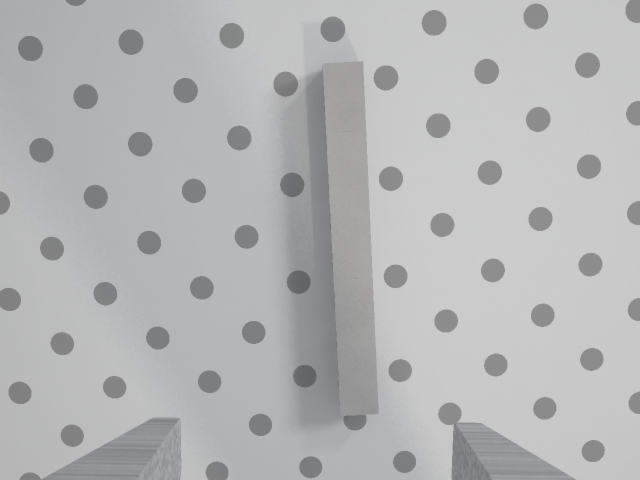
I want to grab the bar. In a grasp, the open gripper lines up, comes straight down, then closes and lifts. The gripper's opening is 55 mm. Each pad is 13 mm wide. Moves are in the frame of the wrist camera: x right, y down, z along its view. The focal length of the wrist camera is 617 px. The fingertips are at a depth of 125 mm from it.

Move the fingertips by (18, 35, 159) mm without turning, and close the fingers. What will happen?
It's held firmly, and lifts cleanly.

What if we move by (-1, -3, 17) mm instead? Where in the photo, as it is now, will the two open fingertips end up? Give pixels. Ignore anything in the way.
(193, 410) and (431, 414)

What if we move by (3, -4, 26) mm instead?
(216, 394) and (441, 398)

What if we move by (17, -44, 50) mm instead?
(281, 233) and (474, 237)

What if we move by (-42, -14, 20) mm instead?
(20, 358) and (254, 362)

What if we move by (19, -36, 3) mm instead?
(277, 269) and (542, 274)

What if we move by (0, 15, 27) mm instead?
(205, 473) and (429, 476)

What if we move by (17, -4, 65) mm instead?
(285, 364) and (463, 367)
